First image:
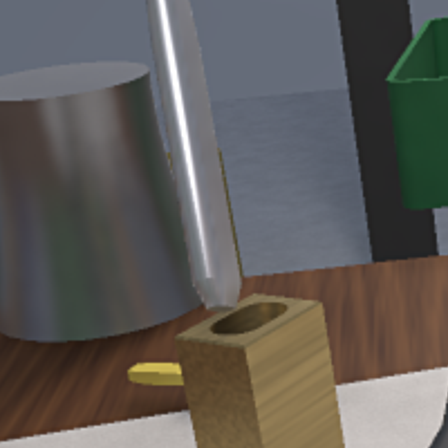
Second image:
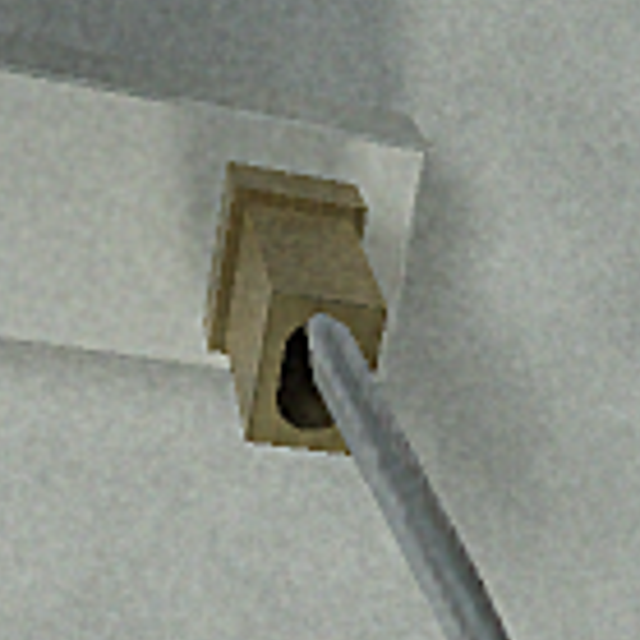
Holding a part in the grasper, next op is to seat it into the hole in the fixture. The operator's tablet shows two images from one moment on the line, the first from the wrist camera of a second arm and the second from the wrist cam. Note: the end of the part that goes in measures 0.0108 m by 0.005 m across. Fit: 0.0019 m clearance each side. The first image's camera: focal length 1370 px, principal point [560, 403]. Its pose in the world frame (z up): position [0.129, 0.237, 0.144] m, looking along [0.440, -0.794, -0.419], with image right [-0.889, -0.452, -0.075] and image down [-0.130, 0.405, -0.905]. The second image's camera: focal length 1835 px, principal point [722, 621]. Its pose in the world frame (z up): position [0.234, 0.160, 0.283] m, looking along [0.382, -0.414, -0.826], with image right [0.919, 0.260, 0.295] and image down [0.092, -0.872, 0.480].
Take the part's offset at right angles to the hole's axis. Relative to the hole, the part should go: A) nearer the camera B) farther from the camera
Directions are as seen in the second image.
B

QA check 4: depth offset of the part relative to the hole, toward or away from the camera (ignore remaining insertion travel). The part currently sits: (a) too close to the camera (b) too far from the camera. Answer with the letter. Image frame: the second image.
a

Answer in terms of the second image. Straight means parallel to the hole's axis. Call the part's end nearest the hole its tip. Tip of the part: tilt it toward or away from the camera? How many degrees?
Away, 29°

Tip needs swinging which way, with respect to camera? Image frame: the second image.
Away from the camera.

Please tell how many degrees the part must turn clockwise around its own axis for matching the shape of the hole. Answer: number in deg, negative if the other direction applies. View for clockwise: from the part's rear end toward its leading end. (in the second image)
21

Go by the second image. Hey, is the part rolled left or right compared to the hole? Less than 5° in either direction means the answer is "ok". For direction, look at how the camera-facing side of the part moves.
left

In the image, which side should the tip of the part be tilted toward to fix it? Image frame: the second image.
Right

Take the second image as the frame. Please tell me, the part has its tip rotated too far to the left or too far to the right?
Too far to the left.
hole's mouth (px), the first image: [249, 318]
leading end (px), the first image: [221, 308]
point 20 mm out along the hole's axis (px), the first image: [227, 197]
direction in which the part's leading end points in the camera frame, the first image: [0.19, 0.98, -0.08]
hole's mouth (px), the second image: [316, 376]
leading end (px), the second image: [319, 332]
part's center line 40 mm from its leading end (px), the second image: [453, 590]
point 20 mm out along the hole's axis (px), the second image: [336, 441]
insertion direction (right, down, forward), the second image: [-0.30, -0.48, 0.83]
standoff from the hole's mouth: 4.4 mm
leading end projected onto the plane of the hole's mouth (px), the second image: [315, 319]
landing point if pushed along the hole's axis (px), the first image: [226, 335]
